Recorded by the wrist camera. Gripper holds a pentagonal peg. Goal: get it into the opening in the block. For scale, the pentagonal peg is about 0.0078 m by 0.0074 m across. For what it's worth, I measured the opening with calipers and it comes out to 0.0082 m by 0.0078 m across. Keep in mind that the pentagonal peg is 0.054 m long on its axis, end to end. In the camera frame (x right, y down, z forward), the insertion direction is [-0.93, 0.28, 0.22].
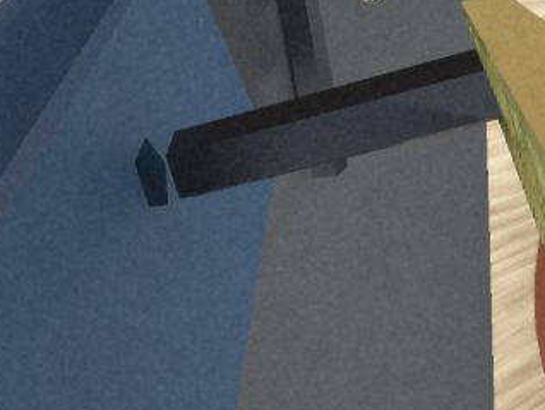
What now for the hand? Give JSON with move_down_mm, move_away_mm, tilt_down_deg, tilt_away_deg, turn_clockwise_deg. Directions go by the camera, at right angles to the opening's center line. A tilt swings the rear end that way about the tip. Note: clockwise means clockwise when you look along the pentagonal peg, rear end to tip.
{"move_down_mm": -0.1, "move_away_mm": 0.1, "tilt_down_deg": 0, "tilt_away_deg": 0, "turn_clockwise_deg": 0}
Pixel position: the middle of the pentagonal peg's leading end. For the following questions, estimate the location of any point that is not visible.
(181, 167)
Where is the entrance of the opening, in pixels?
(152, 174)
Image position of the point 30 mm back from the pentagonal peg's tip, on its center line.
(446, 97)
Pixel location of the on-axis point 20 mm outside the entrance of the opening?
(322, 129)
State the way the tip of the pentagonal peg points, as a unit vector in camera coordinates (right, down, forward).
[-0.94, 0.28, 0.22]
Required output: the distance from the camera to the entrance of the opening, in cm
9.9 cm
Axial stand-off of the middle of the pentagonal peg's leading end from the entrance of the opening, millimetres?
3.6 mm
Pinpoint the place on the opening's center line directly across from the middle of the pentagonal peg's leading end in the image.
(182, 166)
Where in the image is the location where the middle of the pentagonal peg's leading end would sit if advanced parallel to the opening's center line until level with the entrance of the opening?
(152, 175)
